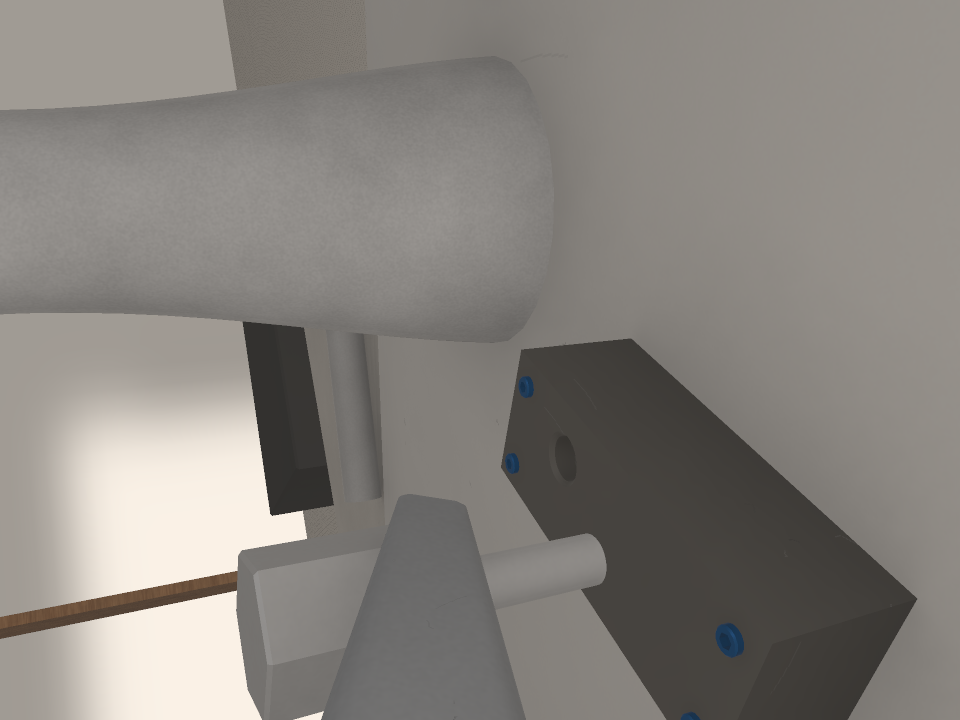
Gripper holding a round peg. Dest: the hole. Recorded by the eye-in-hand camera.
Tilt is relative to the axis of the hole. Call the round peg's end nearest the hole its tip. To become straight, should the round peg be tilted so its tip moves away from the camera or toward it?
It should be tilted so its tip moves toward the camera.
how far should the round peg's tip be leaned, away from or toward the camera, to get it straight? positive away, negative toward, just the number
-4°
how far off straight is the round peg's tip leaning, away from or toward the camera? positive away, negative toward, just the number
+4°
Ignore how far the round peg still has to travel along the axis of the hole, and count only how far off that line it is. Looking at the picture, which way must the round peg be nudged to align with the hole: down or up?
Up
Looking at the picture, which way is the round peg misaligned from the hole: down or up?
Down
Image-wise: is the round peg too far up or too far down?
Too far down
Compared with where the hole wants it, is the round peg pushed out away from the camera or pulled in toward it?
Pulled in
